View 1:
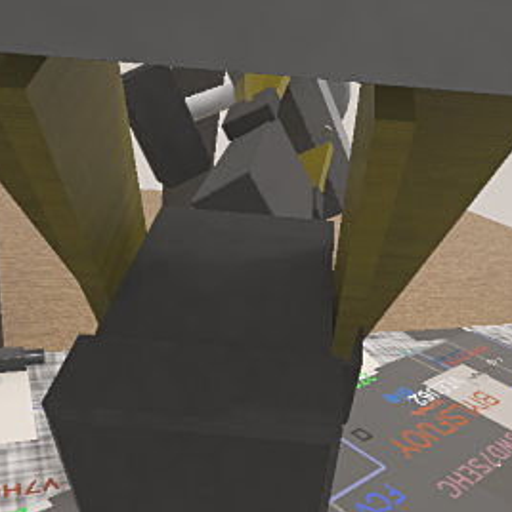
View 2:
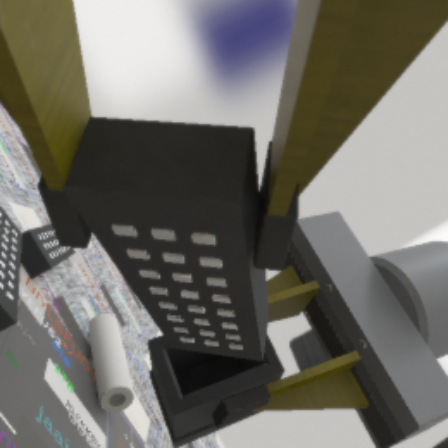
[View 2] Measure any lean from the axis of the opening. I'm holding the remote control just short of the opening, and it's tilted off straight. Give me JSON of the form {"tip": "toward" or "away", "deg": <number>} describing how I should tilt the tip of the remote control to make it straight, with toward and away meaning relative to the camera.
{"tip": "toward", "deg": 7}
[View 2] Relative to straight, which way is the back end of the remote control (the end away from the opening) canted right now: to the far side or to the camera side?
Camera side
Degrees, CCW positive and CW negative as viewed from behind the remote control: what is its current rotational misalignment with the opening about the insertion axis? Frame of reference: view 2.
-33°
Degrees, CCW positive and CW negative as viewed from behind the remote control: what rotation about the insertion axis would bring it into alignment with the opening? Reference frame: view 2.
33°
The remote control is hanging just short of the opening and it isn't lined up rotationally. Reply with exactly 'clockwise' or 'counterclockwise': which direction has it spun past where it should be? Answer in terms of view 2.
clockwise
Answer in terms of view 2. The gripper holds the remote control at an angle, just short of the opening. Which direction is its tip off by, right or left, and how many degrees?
Right, 9 degrees
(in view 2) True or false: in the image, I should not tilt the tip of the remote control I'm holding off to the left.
False
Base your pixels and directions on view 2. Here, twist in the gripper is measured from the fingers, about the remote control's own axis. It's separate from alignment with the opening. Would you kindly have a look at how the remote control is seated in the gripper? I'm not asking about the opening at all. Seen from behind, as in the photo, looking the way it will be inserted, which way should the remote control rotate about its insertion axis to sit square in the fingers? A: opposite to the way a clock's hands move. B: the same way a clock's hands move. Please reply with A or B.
A
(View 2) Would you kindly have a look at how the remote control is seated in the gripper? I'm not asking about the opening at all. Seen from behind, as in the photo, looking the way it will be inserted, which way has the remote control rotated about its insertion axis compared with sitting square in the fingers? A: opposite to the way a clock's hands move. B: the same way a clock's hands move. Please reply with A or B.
B
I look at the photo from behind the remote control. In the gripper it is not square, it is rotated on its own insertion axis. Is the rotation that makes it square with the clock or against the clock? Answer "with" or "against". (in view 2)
against
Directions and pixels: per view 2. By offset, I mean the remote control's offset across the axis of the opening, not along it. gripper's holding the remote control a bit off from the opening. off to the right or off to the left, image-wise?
to the right
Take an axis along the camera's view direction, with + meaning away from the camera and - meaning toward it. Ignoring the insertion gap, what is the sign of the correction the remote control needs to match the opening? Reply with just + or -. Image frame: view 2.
+
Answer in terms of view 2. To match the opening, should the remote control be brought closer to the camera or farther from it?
Farther
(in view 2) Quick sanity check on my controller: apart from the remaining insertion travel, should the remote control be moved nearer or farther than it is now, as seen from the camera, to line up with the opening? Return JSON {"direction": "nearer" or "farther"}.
{"direction": "farther"}
